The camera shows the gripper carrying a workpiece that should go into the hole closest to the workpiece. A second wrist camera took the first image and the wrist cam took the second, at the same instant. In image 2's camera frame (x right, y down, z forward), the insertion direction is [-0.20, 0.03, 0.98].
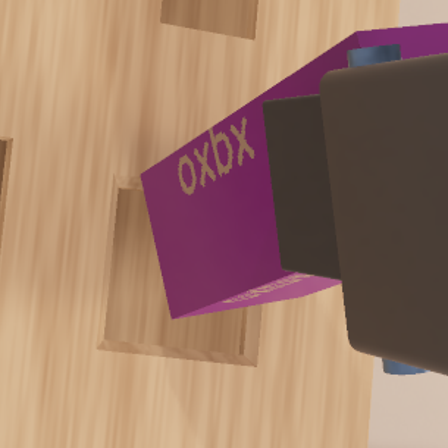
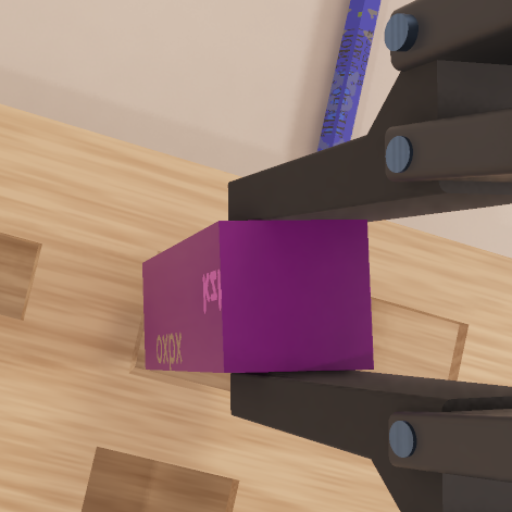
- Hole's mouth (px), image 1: (185, 271)
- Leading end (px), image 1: (221, 236)
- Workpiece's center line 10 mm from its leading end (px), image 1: (248, 223)
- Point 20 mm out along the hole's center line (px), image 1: (236, 268)
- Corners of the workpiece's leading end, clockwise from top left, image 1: (139, 174), (268, 157), (301, 297), (171, 319)
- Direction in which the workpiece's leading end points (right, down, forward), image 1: [-0.31, 0.25, 0.92]
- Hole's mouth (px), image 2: (200, 327)
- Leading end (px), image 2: (196, 315)
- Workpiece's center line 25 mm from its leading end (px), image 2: (225, 309)
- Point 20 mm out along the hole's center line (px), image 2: (236, 327)
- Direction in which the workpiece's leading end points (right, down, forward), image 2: [-0.05, 0.06, 1.00]
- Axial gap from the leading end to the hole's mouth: 1.0 cm
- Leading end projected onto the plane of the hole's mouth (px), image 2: (180, 315)
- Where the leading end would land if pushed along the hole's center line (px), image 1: (196, 239)
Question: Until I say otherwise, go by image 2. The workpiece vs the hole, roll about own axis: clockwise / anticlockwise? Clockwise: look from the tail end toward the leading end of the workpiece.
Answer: Anticlockwise
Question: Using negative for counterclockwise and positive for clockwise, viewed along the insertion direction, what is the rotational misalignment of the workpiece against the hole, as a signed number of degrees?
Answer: -15°
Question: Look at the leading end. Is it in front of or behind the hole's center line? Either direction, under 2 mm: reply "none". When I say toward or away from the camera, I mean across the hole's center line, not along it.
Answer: In front
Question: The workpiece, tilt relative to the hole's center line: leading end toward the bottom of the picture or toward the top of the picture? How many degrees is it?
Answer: 2° down
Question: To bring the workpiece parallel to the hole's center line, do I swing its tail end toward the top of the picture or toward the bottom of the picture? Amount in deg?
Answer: 2° down
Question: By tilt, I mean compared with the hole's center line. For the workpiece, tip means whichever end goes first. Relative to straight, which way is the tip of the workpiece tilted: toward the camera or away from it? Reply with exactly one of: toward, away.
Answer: away
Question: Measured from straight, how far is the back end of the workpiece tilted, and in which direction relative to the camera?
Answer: 9°, toward the camera
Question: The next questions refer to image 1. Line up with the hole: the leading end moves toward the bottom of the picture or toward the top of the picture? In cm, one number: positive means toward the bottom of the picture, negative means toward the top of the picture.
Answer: +0.5
